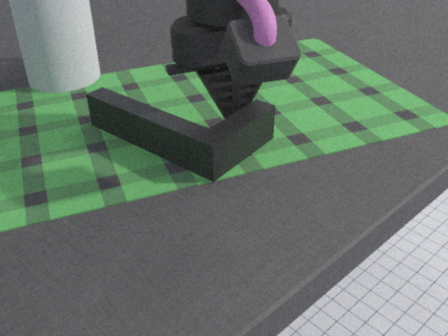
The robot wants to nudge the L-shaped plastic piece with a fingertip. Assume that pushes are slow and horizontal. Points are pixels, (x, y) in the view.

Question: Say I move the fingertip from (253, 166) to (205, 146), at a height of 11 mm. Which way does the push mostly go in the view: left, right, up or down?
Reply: left

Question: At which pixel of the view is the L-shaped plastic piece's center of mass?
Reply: (179, 131)

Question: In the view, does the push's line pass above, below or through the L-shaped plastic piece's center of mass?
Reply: Through it

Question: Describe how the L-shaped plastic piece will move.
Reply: It slides along with almost no turn.
